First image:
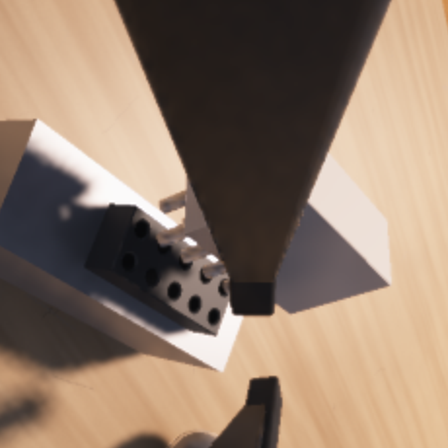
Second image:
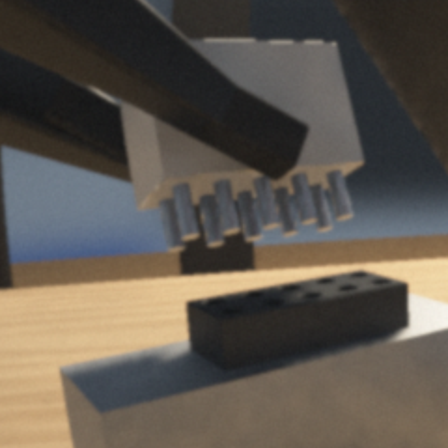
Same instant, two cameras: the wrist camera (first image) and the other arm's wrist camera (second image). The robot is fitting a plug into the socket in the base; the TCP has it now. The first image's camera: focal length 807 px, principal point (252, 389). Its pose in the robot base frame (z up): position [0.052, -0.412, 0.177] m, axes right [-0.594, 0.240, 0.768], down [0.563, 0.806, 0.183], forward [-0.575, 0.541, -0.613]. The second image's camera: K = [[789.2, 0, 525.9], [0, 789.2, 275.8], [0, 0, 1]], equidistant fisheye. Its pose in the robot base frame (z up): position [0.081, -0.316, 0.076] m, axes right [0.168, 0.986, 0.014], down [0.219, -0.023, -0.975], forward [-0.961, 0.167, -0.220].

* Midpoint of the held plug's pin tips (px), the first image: (207, 256)
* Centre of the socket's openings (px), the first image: (180, 275)
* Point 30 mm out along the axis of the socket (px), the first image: (279, 289)
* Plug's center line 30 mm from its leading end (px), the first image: (324, 215)
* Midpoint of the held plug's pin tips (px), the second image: (262, 232)
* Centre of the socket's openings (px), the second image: (298, 291)
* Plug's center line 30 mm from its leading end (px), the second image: (232, 85)
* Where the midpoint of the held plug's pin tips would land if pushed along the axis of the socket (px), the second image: (265, 292)
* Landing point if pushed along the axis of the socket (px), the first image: (171, 252)

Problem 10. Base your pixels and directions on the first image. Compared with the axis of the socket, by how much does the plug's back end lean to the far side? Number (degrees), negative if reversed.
9

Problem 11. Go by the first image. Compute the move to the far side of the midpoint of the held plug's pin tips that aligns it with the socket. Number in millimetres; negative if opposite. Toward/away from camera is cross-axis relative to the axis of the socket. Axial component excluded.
4

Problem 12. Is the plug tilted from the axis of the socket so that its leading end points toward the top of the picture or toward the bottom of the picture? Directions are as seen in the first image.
Down

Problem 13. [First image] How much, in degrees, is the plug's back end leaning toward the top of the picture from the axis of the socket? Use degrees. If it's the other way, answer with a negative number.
22

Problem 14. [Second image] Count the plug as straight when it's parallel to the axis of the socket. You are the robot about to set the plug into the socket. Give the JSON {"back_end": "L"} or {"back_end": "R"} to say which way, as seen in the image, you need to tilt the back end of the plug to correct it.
{"back_end": "R"}

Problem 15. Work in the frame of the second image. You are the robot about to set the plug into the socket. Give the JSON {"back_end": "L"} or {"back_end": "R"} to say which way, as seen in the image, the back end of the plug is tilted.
{"back_end": "L"}
